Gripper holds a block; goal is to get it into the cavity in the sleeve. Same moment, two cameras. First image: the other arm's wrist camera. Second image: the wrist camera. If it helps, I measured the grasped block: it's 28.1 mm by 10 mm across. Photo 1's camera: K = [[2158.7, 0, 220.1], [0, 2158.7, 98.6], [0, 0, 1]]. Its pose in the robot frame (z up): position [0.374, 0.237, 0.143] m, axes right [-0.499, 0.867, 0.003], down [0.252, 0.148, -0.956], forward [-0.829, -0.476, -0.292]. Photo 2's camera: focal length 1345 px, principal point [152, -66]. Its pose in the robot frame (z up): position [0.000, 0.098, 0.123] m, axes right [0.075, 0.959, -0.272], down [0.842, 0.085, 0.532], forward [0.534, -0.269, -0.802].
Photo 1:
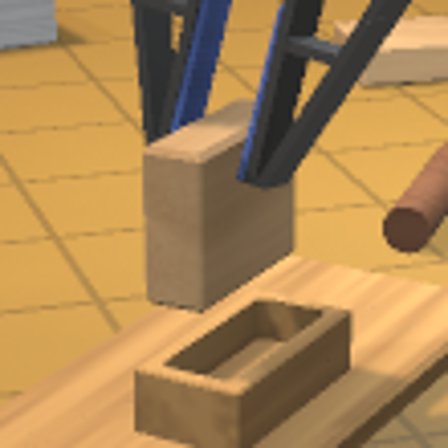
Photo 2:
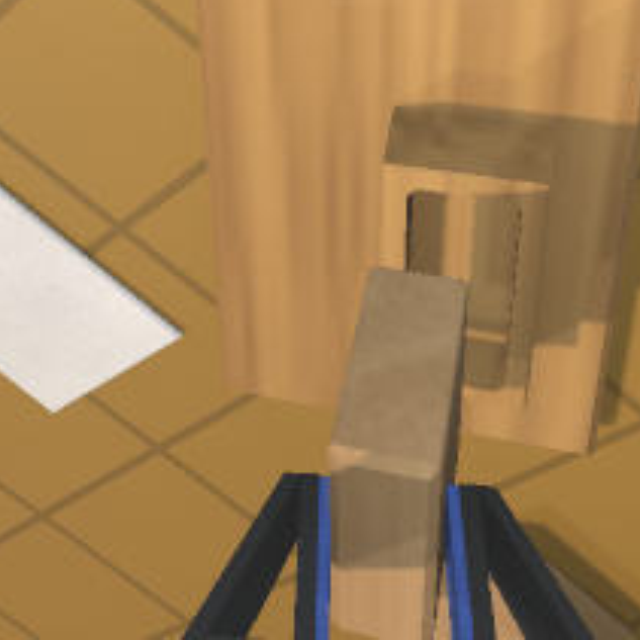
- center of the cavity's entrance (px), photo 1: [246, 337]
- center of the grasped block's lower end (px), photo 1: [223, 279]
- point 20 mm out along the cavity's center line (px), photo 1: [247, 210]
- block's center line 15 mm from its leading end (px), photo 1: [221, 182]
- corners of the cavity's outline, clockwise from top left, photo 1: [159, 365], [260, 296], [328, 311], [231, 382]
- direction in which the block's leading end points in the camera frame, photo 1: [0.02, 0.96, 0.28]
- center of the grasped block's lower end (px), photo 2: [416, 359]
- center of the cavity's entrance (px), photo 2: [457, 294]
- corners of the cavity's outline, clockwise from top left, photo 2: [407, 187], [522, 203], [503, 393], [400, 375]
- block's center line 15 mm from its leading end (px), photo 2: [395, 478]
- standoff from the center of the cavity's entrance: 9.0 mm
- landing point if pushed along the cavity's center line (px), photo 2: [426, 296]
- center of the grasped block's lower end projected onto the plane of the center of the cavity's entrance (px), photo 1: [222, 335]
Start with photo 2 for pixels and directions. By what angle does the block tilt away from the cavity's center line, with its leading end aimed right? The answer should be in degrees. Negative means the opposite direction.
+1
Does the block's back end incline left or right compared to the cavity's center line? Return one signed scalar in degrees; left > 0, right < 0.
+1
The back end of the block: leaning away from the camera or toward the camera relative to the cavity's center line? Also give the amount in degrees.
0°
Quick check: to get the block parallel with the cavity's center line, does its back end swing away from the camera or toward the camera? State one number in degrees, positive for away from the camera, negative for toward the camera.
0
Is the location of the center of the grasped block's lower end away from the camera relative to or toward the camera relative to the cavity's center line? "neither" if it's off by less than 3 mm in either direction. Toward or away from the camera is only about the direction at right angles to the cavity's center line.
neither
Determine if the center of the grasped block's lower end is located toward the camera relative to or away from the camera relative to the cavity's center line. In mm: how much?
1.2 mm away
